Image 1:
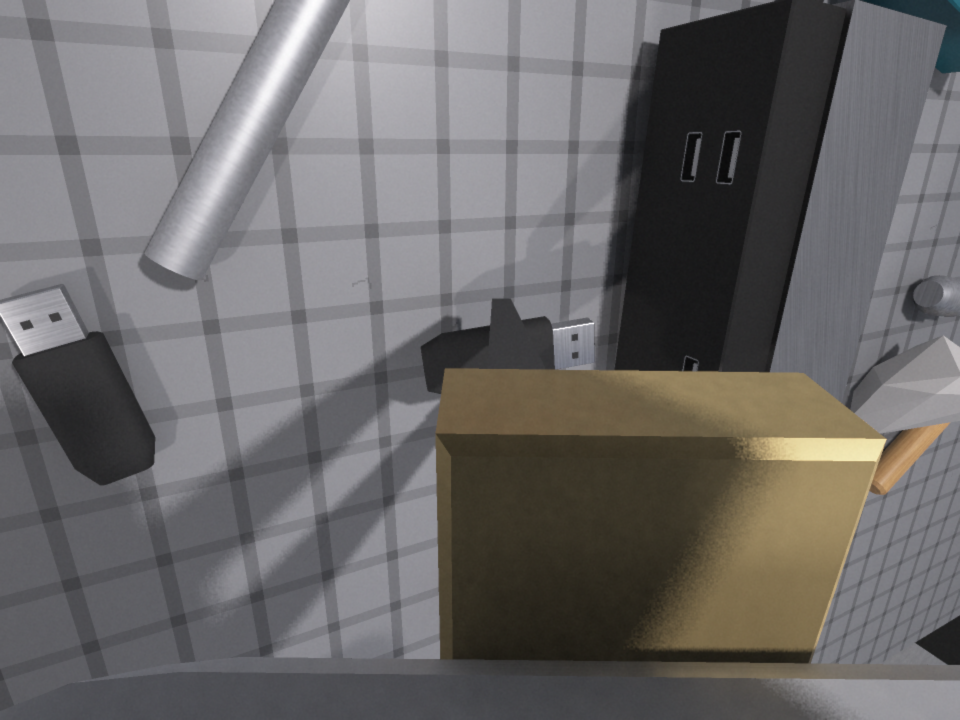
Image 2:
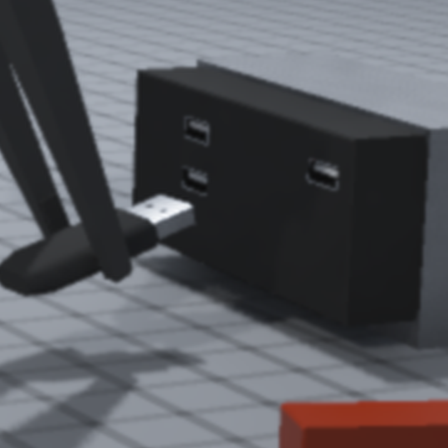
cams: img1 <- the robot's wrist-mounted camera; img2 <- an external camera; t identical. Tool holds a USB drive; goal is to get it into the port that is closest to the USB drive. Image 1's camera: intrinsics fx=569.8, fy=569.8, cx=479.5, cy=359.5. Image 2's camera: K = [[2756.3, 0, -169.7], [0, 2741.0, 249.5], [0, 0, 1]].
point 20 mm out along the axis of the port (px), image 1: (634, 386)
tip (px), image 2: (178, 209)
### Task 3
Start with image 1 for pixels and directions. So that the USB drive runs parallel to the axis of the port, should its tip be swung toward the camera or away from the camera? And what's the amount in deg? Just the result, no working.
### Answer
18° away
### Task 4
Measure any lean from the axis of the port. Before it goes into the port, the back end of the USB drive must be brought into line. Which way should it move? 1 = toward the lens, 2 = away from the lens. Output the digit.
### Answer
1
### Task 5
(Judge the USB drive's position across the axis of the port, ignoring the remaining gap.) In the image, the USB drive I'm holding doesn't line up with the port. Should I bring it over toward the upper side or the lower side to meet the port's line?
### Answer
lower
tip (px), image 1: (591, 339)
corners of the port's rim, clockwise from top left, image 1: (685, 356), (698, 361), (690, 401), (679, 395)
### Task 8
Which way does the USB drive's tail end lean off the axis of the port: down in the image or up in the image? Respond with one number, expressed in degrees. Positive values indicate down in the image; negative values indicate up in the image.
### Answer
3
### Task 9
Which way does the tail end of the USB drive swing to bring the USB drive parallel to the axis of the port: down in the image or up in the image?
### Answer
up
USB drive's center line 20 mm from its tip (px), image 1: (521, 352)
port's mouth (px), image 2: (322, 174)
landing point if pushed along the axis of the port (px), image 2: (294, 201)
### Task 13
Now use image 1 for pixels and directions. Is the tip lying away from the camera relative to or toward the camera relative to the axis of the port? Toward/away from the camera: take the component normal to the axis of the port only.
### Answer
away
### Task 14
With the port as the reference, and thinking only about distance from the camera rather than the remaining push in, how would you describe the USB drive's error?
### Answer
Further from the camera than the target
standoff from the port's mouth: 30.0 mm
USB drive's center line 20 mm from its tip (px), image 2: (107, 239)
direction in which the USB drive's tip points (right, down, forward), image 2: [0.84, -0.35, 0.42]
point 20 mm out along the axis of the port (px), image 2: (244, 179)
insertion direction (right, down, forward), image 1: [0.90, -0.10, 0.43]
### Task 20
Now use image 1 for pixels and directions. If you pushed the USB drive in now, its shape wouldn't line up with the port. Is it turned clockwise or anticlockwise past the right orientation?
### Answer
It's turned clockwise past it.
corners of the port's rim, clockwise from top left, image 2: (309, 159), (337, 168), (336, 189), (308, 179)
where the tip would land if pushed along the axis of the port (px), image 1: (673, 331)
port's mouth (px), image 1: (688, 378)
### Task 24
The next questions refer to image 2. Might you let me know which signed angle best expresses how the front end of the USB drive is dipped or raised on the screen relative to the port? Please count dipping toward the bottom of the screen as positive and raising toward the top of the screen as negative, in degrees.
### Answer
-17°
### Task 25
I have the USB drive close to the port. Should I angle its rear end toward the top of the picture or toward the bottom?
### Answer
Top
